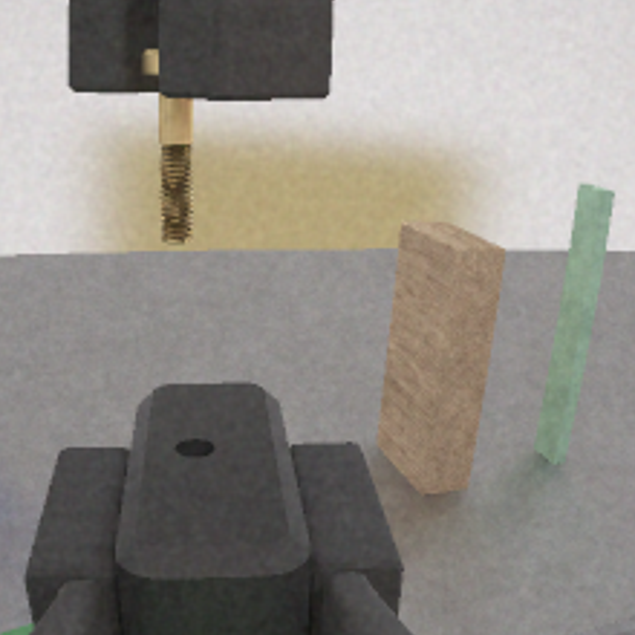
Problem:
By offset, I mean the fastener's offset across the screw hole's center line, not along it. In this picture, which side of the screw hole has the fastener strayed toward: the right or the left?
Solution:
It has strayed toward the left.

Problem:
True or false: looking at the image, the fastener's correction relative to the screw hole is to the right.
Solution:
True

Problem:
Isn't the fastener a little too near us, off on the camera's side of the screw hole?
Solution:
Yes
